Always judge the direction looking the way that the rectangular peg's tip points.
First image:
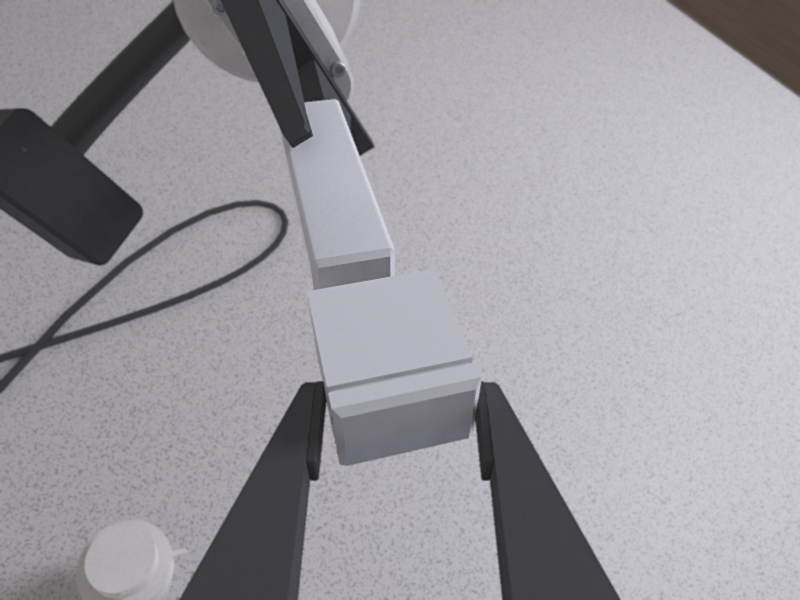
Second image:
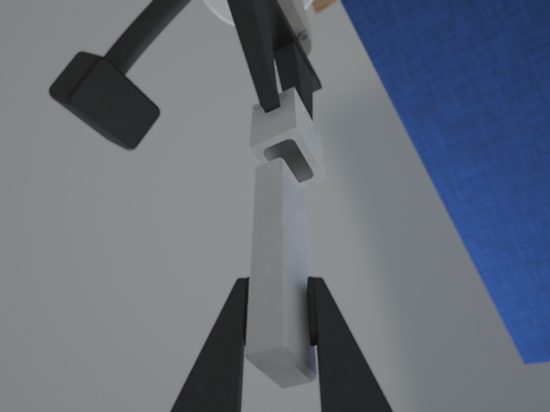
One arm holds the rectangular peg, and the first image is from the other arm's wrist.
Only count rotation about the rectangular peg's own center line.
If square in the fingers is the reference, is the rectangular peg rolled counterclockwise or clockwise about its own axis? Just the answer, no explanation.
counterclockwise
